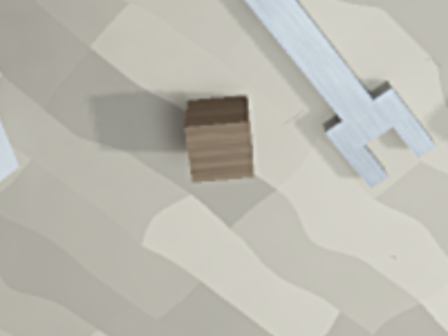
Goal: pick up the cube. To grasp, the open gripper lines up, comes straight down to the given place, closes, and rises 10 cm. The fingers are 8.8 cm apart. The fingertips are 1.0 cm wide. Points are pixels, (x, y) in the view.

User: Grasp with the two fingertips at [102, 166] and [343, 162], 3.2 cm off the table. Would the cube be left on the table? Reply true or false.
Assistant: true
